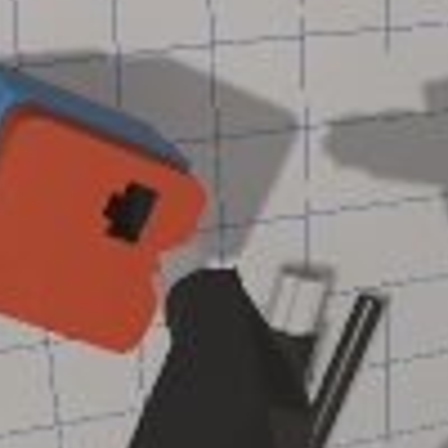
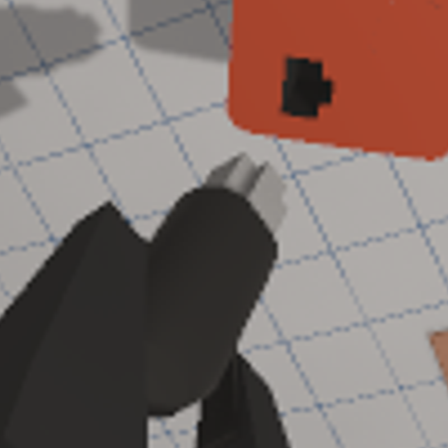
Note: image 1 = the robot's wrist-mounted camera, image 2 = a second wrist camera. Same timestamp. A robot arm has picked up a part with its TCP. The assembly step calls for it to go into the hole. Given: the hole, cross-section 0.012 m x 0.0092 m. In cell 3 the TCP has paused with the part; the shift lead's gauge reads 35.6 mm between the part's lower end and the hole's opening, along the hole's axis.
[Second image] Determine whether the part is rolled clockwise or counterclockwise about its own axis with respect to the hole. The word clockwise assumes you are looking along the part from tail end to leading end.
counterclockwise
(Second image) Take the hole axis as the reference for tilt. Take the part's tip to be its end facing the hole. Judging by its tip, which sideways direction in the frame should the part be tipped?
Left
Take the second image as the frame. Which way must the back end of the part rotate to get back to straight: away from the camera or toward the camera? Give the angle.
Away from the camera, 5°
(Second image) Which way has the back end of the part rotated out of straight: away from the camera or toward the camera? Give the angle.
Toward the camera, 5°
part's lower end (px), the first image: [183, 276]
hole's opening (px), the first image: [132, 213]
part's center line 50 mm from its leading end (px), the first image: [272, 425]
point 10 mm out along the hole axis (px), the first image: [144, 228]
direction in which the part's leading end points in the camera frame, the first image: [-0.31, -0.47, 0.83]
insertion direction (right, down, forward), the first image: [-0.33, -0.39, 0.86]
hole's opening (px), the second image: [301, 88]
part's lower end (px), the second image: [250, 189]
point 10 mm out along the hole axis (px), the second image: [290, 114]
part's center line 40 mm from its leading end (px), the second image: [171, 327]
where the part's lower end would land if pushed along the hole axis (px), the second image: [297, 85]
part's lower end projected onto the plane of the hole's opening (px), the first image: [135, 216]
